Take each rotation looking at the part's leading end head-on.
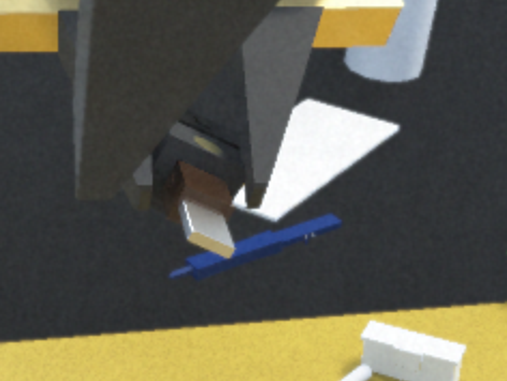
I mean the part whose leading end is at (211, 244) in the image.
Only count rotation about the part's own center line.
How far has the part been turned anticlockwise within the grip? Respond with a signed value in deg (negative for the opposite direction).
-26

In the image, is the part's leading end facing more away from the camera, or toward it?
Toward

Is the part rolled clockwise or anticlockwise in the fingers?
Clockwise
